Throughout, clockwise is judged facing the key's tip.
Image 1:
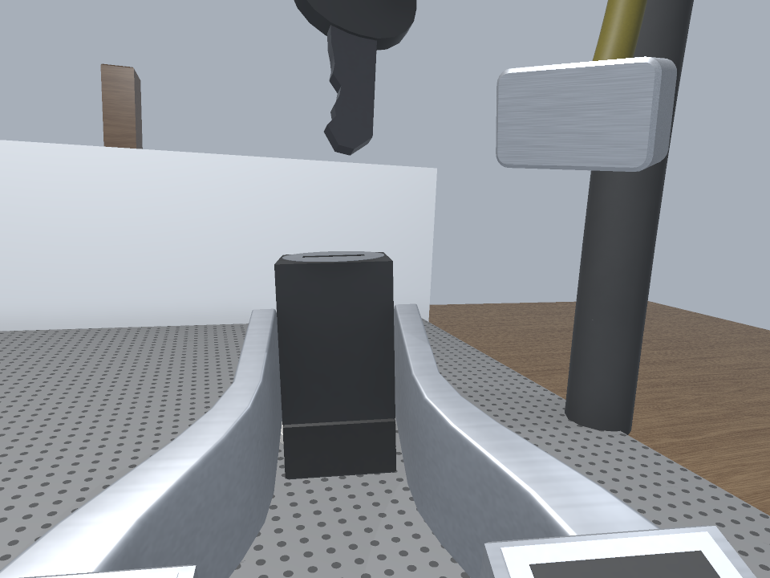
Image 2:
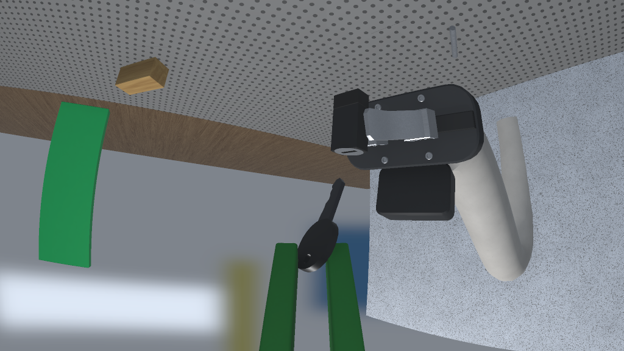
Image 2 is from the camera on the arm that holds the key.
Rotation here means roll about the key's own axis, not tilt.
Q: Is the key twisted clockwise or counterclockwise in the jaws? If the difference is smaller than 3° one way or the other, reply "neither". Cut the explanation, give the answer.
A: counterclockwise
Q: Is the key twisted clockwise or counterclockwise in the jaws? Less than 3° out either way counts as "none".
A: counterclockwise
